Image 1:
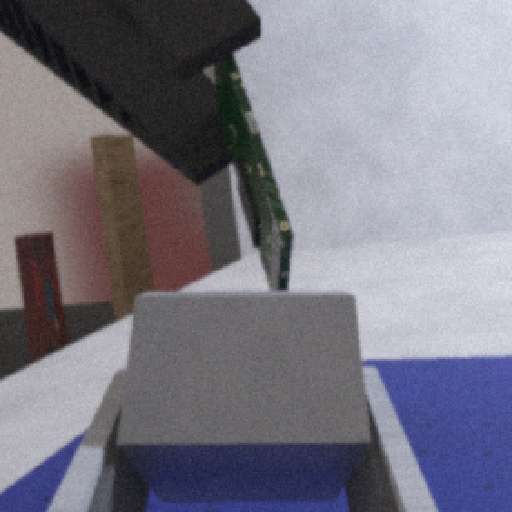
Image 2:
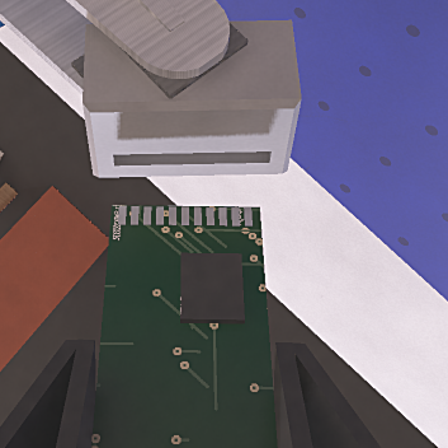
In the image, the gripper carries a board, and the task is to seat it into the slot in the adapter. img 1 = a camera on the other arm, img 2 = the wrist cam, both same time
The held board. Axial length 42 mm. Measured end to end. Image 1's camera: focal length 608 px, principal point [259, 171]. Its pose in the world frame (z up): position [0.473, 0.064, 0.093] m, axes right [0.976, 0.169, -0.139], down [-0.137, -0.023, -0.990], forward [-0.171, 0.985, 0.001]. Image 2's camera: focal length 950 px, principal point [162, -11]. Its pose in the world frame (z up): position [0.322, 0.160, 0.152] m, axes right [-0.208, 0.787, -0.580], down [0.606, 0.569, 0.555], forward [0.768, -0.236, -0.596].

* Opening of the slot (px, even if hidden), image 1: [282, 343]
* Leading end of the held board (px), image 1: [284, 279]
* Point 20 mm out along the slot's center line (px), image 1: [278, 215]
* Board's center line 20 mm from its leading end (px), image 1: [249, 165]
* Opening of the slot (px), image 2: [192, 158]
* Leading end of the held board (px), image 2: [185, 208]
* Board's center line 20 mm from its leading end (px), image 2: [185, 318]
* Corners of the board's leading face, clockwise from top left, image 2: [111, 204], [260, 205], [259, 212], [112, 210]
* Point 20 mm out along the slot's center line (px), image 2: [196, 275]
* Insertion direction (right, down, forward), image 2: [-0.02, -0.79, 0.62]
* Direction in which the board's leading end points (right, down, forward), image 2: [0.02, -0.61, 0.79]
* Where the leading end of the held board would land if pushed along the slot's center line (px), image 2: [184, 160]
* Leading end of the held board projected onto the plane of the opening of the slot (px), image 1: [286, 340]

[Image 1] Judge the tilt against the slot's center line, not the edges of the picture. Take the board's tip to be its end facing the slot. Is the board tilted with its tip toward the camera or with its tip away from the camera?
It's tilted 3° with its tip away from the camera.

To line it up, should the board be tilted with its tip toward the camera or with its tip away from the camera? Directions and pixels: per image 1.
Tilt it 3° with its tip toward the camera.

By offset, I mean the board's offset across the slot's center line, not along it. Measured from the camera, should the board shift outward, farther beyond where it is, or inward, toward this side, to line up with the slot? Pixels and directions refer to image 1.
Outward

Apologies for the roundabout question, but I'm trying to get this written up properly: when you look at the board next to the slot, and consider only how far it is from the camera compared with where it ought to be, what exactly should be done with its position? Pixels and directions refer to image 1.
Move it farther from the camera

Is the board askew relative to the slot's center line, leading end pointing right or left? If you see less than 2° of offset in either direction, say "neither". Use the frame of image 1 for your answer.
Right

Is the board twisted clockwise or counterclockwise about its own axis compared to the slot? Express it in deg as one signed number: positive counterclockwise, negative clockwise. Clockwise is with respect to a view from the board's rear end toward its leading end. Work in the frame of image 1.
0

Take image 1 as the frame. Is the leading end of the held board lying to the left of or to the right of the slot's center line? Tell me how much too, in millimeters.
0.5 mm right

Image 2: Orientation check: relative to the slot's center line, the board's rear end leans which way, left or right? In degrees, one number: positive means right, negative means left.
-2
